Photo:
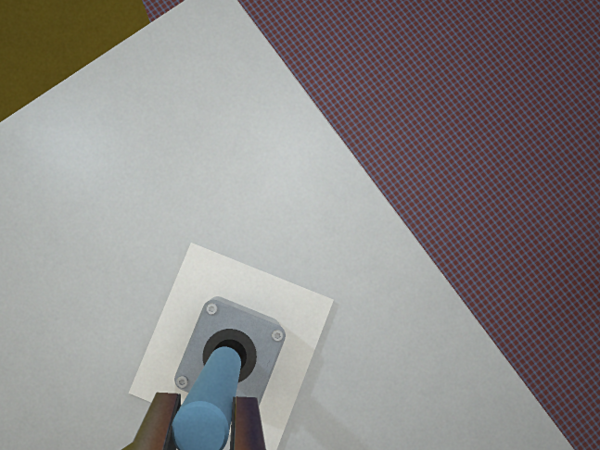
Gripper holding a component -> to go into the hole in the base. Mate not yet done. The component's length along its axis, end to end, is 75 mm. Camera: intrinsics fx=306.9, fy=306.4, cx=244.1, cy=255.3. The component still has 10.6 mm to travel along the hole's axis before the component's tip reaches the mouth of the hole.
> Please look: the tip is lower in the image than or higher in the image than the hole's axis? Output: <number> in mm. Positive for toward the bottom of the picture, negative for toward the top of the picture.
1
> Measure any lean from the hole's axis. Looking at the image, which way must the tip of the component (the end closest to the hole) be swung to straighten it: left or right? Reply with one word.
left
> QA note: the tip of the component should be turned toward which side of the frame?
Left
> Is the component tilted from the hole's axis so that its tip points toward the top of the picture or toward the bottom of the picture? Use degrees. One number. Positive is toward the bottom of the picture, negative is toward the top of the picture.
0.3
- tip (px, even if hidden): (225, 362)
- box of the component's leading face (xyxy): [211, 348, 239, 377]
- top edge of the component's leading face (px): (225, 348)
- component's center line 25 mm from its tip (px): (219, 377)
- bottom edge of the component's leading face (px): (224, 377)
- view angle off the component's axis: 16.3°
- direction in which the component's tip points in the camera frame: [0.04, 0.07, 1.00]
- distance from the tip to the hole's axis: 2 mm
